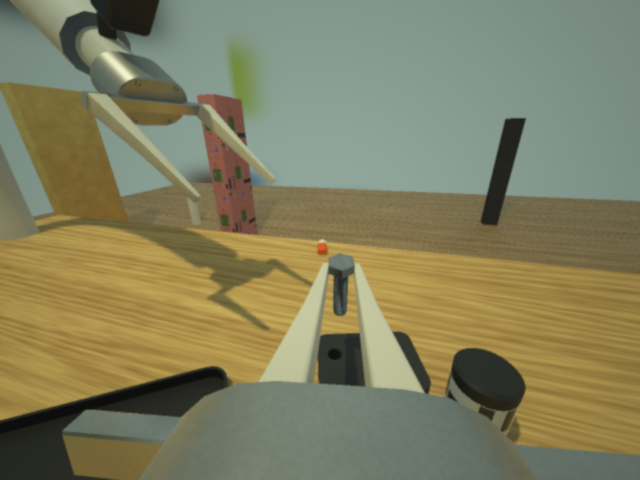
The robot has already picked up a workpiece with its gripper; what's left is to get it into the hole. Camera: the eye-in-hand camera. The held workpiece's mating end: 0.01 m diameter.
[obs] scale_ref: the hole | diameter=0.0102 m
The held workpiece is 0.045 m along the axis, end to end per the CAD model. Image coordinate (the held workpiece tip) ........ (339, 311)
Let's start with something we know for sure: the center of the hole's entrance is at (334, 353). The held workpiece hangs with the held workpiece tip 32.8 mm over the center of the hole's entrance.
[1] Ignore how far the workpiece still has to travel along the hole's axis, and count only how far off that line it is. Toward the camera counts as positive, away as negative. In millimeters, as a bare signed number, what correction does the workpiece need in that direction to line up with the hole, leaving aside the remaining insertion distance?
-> 7.3
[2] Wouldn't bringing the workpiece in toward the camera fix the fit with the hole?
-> Yes
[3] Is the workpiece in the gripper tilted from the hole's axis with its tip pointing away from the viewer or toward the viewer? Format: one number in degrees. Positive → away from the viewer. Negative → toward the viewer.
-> +10
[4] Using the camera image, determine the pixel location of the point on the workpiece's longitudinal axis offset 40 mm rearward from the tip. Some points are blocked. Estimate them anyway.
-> (341, 266)
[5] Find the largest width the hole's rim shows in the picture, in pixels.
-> 14 px
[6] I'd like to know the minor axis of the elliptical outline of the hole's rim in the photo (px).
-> 11 px
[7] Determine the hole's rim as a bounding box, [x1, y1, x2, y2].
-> [327, 348, 341, 359]
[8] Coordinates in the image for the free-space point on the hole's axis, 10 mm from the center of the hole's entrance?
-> (334, 343)
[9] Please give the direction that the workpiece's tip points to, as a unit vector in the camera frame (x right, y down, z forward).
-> [0.03, 0.84, 0.54]
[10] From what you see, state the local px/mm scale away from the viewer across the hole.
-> 1.1
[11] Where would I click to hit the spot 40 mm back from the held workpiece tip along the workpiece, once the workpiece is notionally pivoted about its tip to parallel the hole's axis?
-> (340, 261)
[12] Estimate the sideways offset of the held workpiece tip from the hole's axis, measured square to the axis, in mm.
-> 8.0 mm
